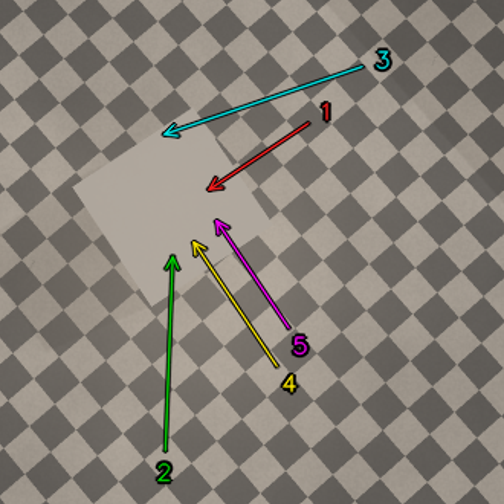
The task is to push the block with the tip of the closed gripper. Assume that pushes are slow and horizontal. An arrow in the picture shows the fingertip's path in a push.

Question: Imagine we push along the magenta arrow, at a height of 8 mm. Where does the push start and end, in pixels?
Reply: From (288, 328) to (216, 221)

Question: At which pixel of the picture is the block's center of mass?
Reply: (174, 210)

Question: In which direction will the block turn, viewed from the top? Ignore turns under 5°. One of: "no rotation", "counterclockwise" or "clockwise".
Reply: counterclockwise
